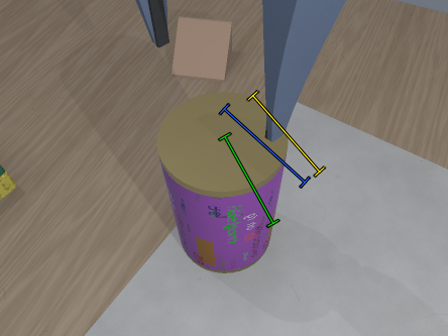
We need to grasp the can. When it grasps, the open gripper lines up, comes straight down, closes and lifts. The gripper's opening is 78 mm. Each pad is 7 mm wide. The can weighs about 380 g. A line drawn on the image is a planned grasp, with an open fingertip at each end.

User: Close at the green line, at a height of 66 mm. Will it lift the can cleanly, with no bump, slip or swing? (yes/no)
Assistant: yes
